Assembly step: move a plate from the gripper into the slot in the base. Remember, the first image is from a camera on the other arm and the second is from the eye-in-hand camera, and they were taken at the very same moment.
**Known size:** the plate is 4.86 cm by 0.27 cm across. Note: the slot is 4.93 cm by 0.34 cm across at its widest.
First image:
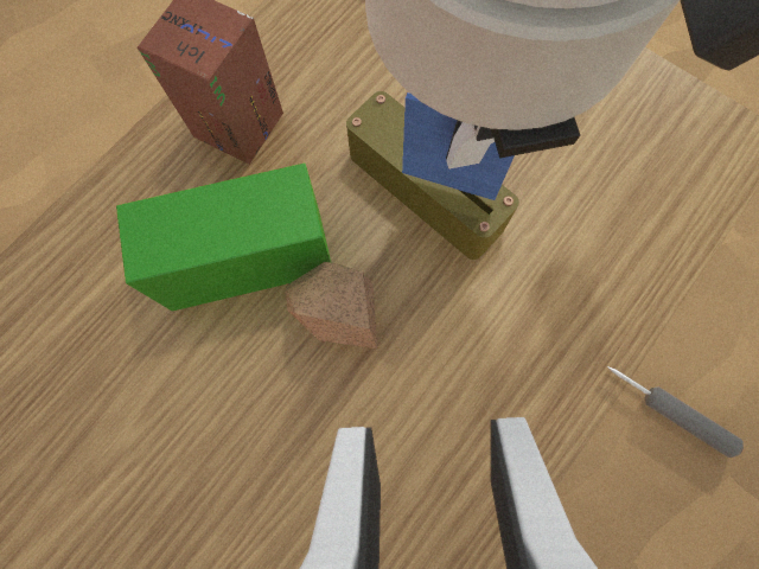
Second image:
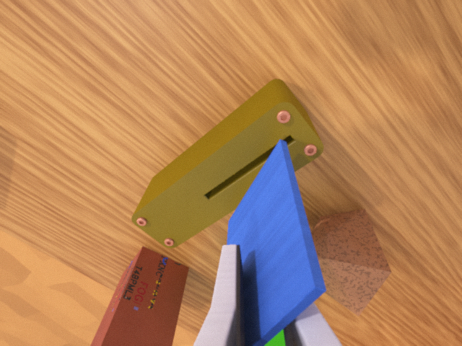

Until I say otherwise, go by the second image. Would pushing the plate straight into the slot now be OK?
Not yet. Roll the plate 24 deg clockwise, as seen from its rear end. Shift the plate 3.5 mm left and 4.2 mm towards the camera. Then guide it straight in.
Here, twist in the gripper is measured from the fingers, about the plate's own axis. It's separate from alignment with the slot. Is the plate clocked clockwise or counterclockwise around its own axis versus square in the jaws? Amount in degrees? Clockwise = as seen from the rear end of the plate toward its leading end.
Clockwise, 31 deg
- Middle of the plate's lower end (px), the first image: (448, 184)
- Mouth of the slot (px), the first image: (454, 182)
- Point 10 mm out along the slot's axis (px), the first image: (456, 173)
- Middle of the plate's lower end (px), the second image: (254, 185)
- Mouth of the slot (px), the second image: (246, 170)
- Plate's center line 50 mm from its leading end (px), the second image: (259, 287)
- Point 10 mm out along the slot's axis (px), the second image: (246, 183)
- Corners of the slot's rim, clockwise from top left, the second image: (204, 195), (290, 135), (294, 141), (209, 199)
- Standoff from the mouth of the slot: 5.7 mm
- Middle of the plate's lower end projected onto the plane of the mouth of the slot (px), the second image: (254, 178)
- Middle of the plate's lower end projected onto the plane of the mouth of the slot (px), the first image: (447, 189)
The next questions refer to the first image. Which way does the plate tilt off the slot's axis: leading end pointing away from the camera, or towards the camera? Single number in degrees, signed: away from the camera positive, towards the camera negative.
+1
